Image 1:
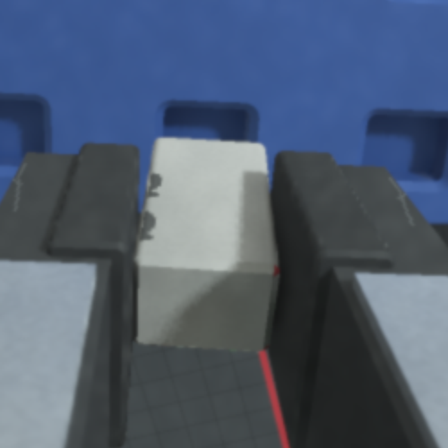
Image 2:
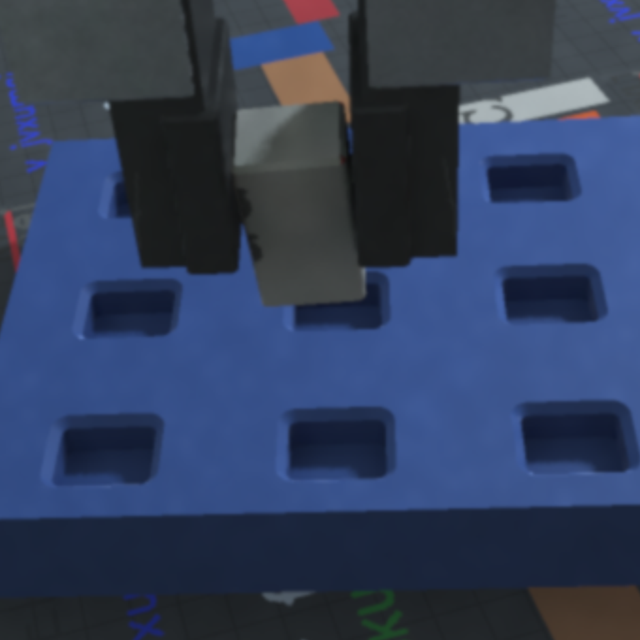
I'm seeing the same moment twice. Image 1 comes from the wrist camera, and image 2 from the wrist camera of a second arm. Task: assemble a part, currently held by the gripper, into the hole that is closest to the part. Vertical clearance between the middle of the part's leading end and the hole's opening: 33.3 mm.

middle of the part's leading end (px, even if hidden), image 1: [207, 176]
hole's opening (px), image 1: [205, 143]
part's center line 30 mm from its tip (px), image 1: [202, 305]
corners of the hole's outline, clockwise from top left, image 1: [163, 107], [251, 111], [246, 177], [161, 174]
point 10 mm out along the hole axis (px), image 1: [208, 159]
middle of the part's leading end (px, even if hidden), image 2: [313, 275]
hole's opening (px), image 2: [336, 442]
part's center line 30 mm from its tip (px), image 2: [288, 137]
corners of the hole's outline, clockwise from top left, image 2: [287, 415], [384, 412], [386, 471], [285, 474]
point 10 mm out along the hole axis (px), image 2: [333, 401]
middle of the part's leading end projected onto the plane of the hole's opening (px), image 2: [325, 423]
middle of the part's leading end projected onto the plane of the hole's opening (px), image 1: [197, 119]
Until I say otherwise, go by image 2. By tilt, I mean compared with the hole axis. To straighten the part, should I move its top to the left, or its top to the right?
Top to the right
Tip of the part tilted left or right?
Right
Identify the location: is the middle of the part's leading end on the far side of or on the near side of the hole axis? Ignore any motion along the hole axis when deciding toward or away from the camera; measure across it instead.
far side
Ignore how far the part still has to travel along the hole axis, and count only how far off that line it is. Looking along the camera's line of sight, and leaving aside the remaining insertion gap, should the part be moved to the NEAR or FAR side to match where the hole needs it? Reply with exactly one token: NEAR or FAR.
NEAR
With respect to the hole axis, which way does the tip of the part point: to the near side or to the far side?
far side
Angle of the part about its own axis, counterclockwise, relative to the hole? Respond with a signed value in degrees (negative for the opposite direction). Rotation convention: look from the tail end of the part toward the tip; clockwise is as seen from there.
0
